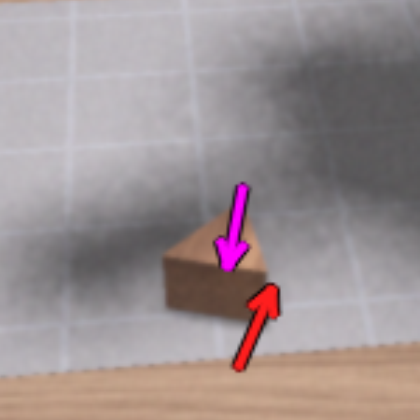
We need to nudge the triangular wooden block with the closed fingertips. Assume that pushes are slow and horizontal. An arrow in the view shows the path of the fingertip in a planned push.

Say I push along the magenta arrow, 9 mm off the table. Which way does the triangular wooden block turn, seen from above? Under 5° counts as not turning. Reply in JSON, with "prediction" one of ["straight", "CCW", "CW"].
{"prediction": "CW"}
